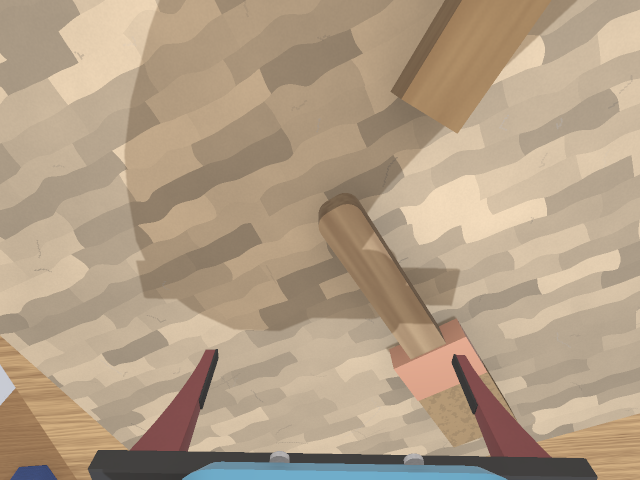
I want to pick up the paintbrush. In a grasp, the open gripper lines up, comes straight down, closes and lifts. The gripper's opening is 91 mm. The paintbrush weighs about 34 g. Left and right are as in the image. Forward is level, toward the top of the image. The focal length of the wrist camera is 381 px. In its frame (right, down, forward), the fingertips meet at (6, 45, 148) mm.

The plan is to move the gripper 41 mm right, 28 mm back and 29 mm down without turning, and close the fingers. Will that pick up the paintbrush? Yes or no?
Yes
